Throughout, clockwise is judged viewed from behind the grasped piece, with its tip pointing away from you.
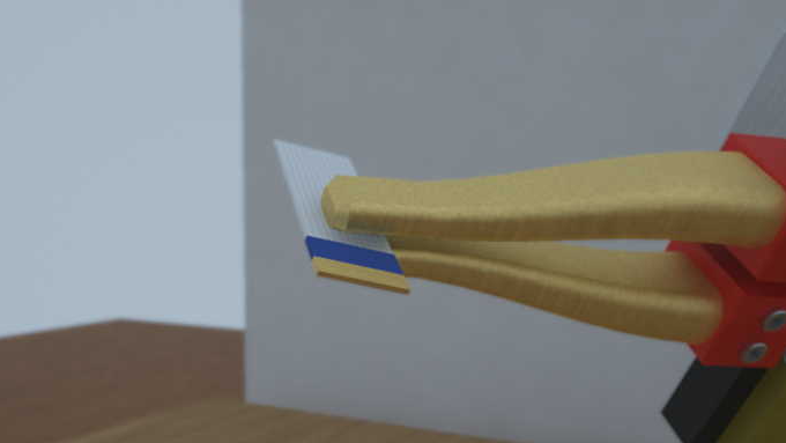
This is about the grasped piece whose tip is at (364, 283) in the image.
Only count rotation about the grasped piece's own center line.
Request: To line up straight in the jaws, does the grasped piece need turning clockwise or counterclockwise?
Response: clockwise
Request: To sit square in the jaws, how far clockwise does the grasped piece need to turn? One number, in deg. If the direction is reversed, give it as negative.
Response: 9
